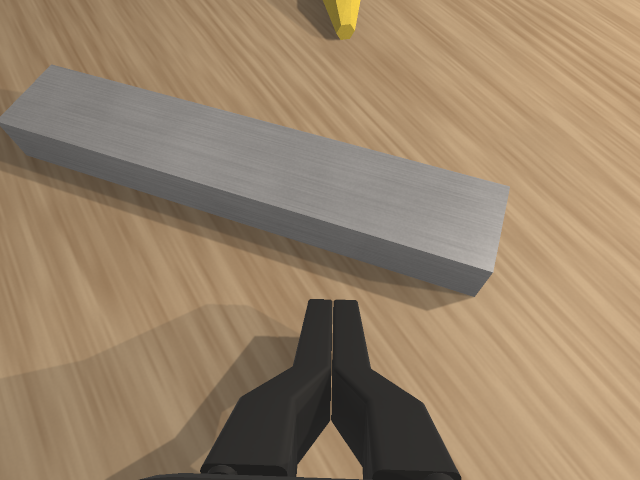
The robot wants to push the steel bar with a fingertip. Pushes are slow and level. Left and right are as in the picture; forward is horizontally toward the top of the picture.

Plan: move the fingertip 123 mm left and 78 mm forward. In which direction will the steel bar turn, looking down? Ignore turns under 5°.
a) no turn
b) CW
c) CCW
a

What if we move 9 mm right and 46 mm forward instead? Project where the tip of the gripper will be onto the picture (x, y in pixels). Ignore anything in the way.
(354, 200)

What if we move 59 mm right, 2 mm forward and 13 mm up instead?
(545, 301)
